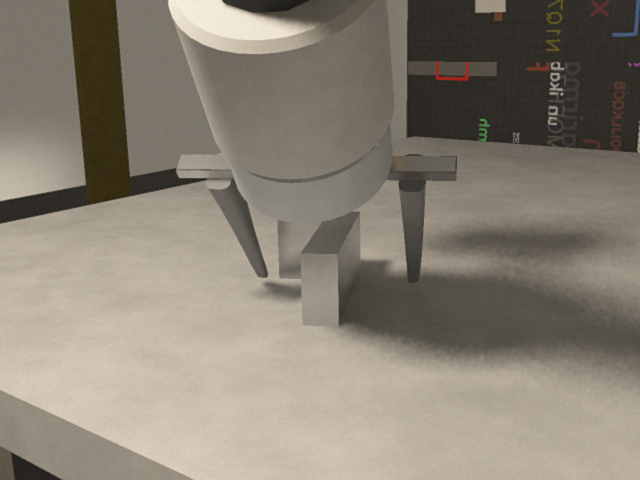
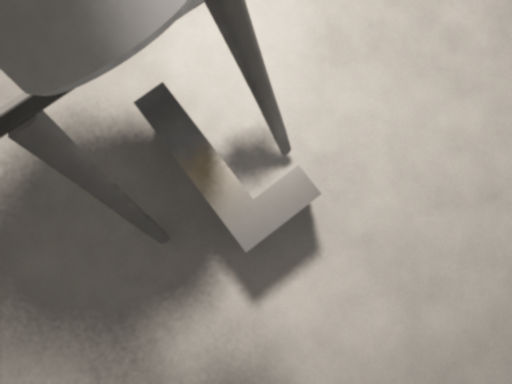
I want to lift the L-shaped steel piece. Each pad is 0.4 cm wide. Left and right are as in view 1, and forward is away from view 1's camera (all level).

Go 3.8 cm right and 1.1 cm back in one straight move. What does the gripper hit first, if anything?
The L-shaped steel piece
